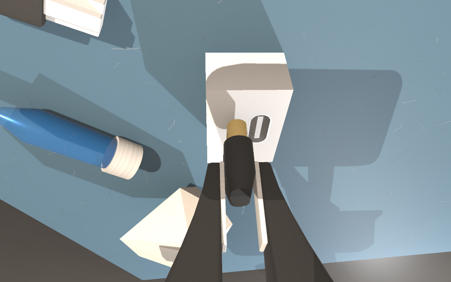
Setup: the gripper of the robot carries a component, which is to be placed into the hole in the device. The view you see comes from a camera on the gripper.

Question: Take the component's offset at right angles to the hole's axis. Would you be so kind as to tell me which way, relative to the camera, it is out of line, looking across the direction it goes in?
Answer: Toward the camera
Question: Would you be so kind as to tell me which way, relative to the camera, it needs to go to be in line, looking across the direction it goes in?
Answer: Away from the camera
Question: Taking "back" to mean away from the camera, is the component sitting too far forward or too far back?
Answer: too far forward
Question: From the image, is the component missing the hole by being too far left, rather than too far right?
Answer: Yes
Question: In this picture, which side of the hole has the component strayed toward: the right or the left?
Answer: It has strayed toward the left.
